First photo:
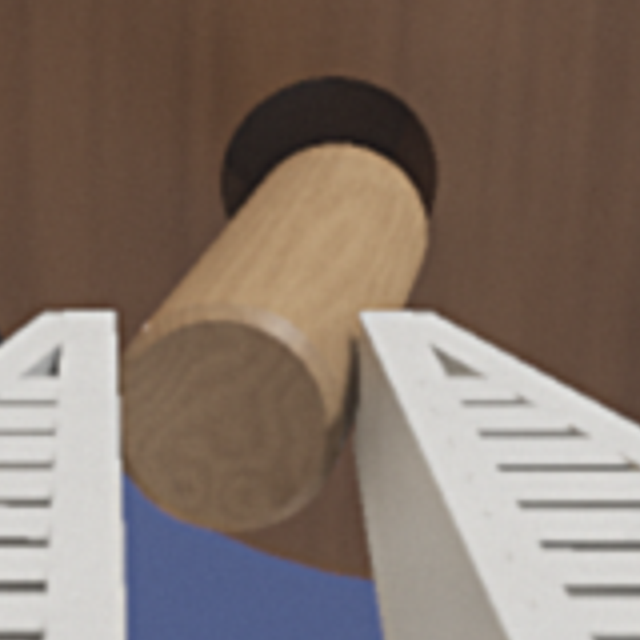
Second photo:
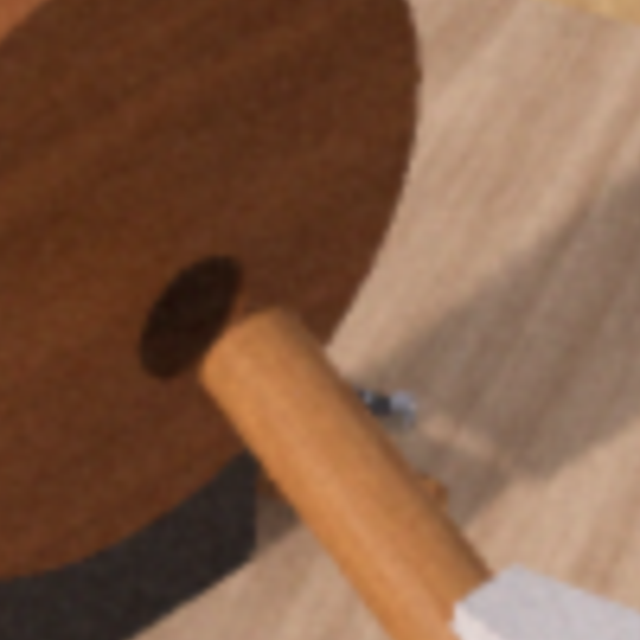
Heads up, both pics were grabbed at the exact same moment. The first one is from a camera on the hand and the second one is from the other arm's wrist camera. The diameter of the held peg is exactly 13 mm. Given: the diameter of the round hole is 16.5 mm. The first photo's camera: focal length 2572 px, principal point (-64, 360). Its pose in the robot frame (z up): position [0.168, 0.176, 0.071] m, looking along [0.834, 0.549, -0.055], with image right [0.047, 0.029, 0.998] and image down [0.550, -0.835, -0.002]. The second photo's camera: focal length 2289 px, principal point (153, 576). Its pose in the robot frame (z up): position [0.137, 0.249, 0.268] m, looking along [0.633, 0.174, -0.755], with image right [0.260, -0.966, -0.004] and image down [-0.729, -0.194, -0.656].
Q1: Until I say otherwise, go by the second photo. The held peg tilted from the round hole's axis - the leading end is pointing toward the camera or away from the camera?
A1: Toward
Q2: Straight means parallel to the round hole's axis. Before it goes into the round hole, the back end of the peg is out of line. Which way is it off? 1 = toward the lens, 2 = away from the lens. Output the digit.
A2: 2
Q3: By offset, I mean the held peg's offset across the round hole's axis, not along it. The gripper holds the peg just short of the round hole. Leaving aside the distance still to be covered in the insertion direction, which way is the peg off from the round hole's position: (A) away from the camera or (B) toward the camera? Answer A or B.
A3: A
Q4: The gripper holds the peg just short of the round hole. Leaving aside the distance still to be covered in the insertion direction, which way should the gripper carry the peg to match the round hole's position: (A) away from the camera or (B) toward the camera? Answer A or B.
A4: B
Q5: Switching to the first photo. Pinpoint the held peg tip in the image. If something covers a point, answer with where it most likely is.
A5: (338, 230)
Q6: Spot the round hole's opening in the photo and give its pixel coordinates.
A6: (328, 181)
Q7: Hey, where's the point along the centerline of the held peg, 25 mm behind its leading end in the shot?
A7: (292, 305)
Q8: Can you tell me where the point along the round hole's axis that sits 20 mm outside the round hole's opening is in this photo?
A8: (355, 271)
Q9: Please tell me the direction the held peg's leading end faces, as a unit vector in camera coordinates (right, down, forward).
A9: [0.26, -0.24, 0.93]
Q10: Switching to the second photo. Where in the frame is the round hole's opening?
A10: (194, 317)
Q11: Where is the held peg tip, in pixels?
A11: (245, 344)
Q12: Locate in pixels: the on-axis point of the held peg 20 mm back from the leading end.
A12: (344, 476)
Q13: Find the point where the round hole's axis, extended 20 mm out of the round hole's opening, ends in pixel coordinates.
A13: (313, 412)
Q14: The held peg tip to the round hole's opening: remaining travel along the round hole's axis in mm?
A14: 7.2 mm
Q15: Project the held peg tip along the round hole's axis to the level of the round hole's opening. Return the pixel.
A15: (203, 311)
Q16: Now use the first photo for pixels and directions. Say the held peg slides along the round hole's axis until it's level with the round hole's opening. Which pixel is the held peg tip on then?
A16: (329, 199)
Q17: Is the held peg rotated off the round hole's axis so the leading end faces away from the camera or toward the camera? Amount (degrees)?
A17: Away, 11°
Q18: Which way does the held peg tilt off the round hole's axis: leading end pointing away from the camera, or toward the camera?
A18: Away
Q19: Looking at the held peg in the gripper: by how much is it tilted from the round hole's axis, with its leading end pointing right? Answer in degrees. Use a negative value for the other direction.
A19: 9
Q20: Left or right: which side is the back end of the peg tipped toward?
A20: Left
